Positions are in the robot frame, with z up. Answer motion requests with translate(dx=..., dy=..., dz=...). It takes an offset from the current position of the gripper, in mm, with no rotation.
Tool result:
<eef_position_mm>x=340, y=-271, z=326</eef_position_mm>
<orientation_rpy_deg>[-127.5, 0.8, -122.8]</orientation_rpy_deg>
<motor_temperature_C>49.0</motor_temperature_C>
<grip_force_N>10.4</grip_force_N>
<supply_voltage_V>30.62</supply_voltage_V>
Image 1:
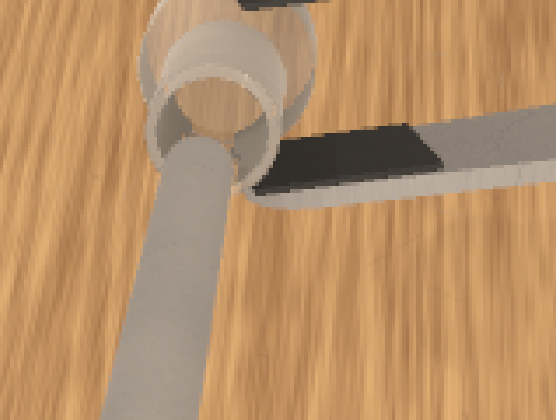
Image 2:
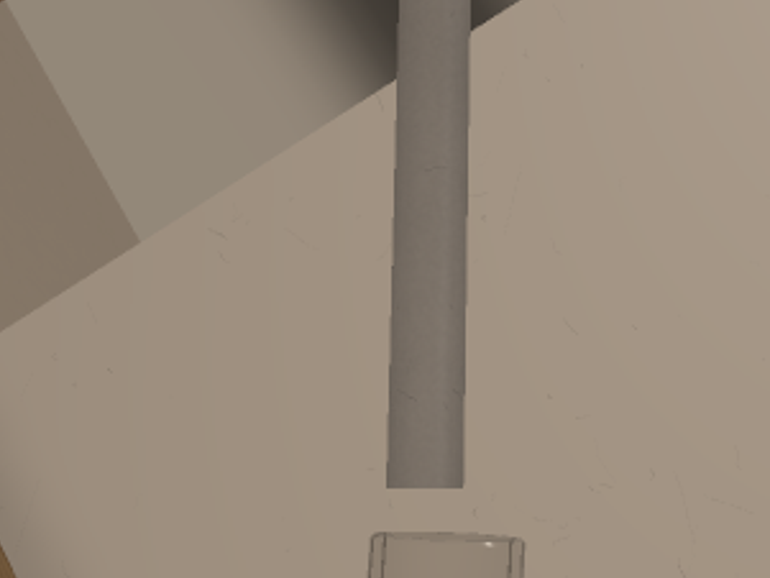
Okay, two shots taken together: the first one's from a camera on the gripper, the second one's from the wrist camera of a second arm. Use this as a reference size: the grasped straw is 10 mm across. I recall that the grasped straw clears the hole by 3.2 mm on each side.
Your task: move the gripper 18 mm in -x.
translate(dx=-18, dy=0, dz=0)
